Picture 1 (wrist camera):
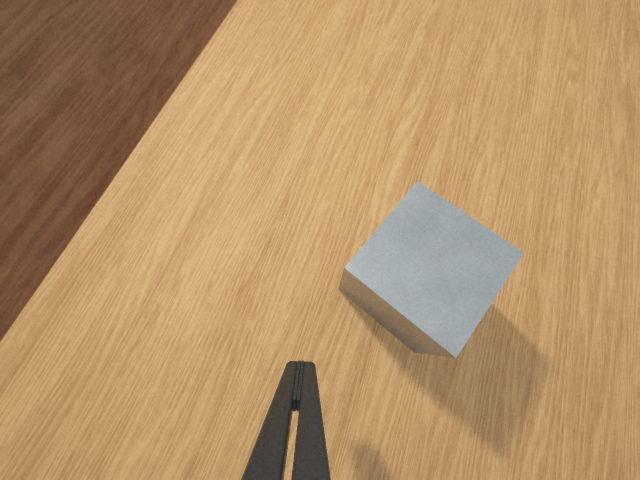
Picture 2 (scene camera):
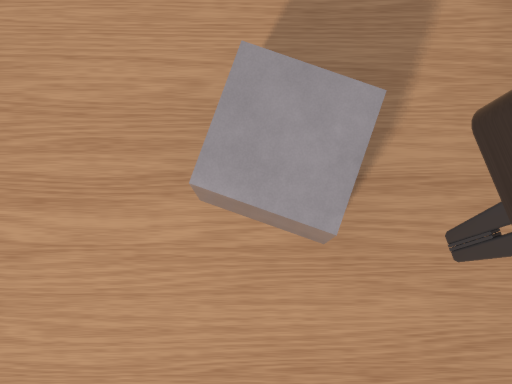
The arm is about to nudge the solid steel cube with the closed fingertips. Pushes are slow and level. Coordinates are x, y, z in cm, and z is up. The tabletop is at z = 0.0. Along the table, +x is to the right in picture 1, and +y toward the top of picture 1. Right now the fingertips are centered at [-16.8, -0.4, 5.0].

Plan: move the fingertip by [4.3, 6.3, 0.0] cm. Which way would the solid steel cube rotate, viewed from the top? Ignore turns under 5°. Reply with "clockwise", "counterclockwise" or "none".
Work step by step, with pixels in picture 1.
The push goes from [301, 365] to [383, 239].
In picture 1, it goes mostly up.
The center of mass is at [415, 274]. Projected to the push's height, it's at [426, 266].
The push's line passes left of the center of mass.
Pushing up, left of the center of mass, turns it clockwise.
Answer: clockwise

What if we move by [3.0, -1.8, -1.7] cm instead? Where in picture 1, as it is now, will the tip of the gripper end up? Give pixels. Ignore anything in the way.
[362, 403]

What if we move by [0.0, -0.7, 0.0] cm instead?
[300, 381]
